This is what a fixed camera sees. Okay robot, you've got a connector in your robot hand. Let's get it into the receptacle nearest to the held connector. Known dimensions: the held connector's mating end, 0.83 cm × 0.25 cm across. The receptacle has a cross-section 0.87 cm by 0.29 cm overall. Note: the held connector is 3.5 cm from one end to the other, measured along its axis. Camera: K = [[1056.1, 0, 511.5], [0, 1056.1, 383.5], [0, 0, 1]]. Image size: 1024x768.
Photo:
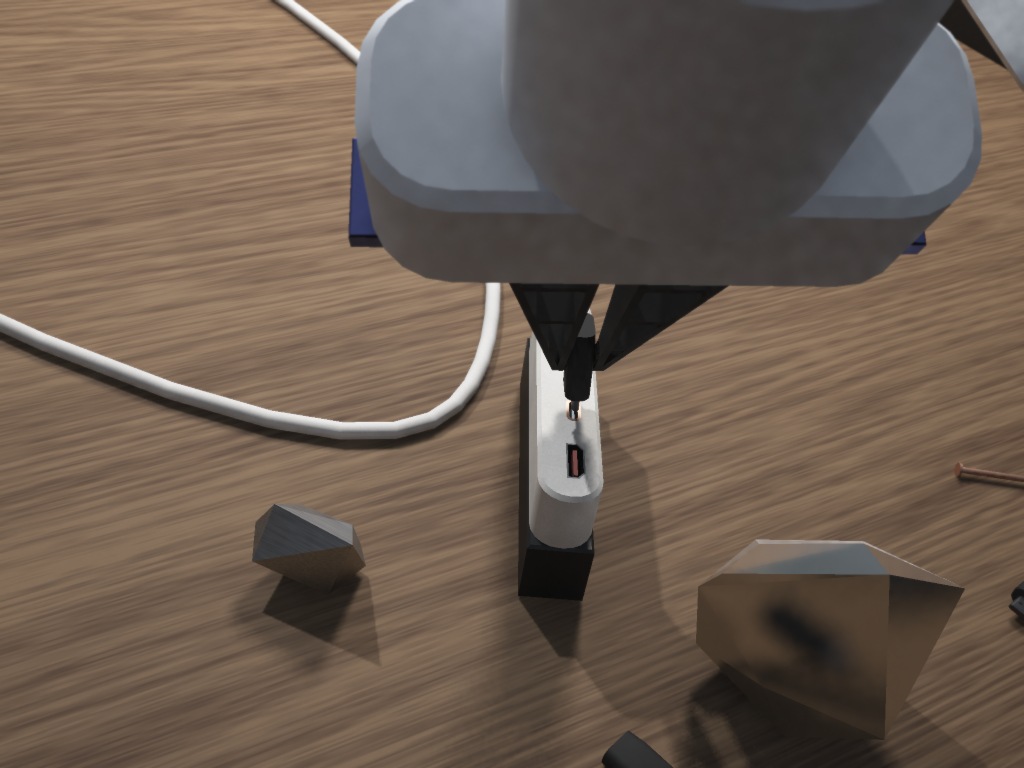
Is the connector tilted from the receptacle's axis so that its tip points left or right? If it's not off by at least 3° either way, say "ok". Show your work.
Tip at (574, 403)
30 mm back along its center line: (581, 336)
If it were straight, that would be at (588, 335)
The difference has a component of 6.9 px left
At about 3.11 px/mm, that's 6.9 / 3.11 = 2.2 mm
Its top leans asin(2.2 / 30) = 4° that way, so its tip points right
So: right

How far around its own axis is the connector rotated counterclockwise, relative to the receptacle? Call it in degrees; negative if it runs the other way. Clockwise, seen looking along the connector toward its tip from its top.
2

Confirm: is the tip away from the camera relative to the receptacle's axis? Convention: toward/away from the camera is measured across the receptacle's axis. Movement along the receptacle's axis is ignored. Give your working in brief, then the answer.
Tip at (574, 403), receptacle at (573, 410)
Gap along the axis ≈ 1.5 mm
Pushed straight in, it lands at (573, 406)
Its miss has a component of 3.5 px away from the camera
Scale that way ≈ 1.97 px/mm
Offset = 3.5 / 1.97 = 1.8 mm
So: yes

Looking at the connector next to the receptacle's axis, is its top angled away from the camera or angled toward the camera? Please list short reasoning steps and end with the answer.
If it were straight, the connector would be seen about 48° from end-on
It's seen about 47° from end-on
Its top leans 48 - 47 = 1° toward the camera, so its tip points away from the camera
So: toward

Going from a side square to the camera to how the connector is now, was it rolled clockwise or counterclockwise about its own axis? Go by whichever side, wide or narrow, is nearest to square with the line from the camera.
counterclockwise
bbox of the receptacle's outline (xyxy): [568, 401, 577, 419]
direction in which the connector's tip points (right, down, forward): [-0.04, 0.74, 0.68]
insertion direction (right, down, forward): [-0.11, 0.74, 0.66]
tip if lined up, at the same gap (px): (574, 406)
